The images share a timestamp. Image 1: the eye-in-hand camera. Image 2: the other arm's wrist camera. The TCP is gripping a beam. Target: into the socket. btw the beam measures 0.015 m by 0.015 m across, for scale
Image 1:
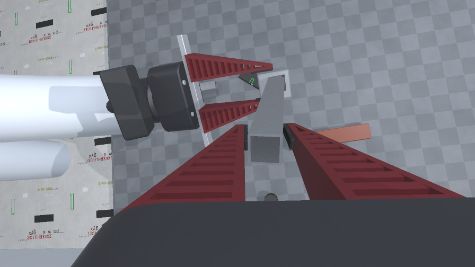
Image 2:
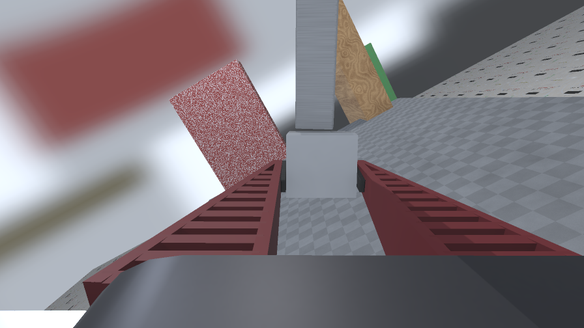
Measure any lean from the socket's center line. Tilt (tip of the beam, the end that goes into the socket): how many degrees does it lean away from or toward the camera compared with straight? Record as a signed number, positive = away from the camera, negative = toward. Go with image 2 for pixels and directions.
9°

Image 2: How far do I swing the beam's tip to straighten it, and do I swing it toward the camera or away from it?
9°, toward the camera
